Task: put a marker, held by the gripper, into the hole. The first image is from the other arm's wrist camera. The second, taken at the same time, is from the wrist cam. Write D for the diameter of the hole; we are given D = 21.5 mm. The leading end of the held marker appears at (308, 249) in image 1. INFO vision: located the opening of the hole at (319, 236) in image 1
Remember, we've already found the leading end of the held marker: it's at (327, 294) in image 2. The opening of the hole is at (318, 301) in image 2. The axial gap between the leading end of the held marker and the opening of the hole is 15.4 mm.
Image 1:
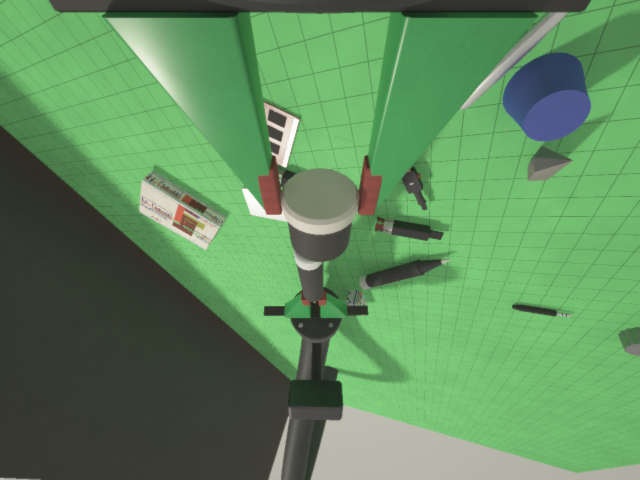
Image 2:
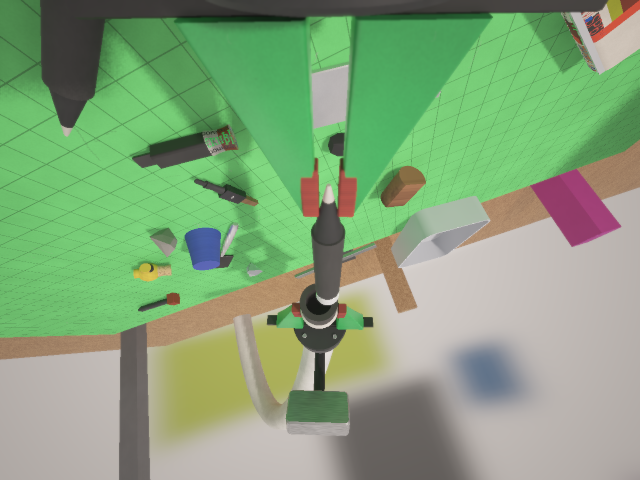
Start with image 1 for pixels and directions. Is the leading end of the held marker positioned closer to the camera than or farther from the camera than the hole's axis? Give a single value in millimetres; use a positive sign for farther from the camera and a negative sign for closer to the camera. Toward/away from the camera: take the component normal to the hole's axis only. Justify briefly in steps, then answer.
Image 1: leading end at (308, 249), hole at (319, 236)
Image 2: leading end at (327, 294), hole at (318, 301)
Let g be the gap along the axis, d the offset away from image 1's camera, and s the offset to the right in image 1
s ≈ -6.7 mm
In image 1 it looks 7.5 mm out along the axis: 0.59 g - 0.81 d - 0.03 s = 7.5
In image 2 it looks 4.7 mm out along the axis: 0.22 g + 0.97 d + 0.13 s = 4.7
Solving: g = 15.4 mm, d = 2.2 mm
Answer: +2.2

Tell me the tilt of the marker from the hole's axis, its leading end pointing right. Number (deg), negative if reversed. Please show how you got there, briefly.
Leading end at (308, 249)
50 mm back along its center line: (311, 278)
If it were straight, that would be at (310, 287)
The difference has a component of 1.2 px right
At about 1.35 px/mm, that's 1.2 / 1.35 = 0.9 mm
Its back end leans asin(0.9 / 50) = 1° that way, so its leading end points left
Answer: -1

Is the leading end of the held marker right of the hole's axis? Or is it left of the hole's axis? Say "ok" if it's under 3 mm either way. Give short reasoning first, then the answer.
Leading end at (308, 249), hole at (319, 236)
Gap along the axis ≈ 15.4 mm
Pushed straight in, it lands at (307, 233)
Its miss has a component of 12.6 px left
Scale that way ≈ 1.89 px/mm
Offset = 12.6 / 1.89 = 6.7 mm
Answer: left

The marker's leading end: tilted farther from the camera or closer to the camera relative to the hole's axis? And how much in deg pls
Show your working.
Leading end at (308, 249)
50 mm back along its center line: (311, 278)
If it were straight, that would be at (310, 287)
The difference has a component of 8.2 px farther from the camera
At about 1.23 px/mm, that's 8.2 / 1.23 = 6.7 mm
Its back end leans asin(6.7 / 50) = 8° that way, so its leading end points closer to the camera
Answer: closer, 8°
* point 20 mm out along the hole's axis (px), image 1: (319, 256)
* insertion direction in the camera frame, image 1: [0.00, -0.58, -0.81]
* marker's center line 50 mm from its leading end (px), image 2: (327, 263)
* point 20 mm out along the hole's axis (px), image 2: (318, 295)
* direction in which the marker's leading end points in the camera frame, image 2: [0.02, 0.55, 0.83]
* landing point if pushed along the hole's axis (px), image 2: (327, 299)

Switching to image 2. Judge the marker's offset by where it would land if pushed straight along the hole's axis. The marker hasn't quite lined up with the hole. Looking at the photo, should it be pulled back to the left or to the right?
It should be pulled back to the left.

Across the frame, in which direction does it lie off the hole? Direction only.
right
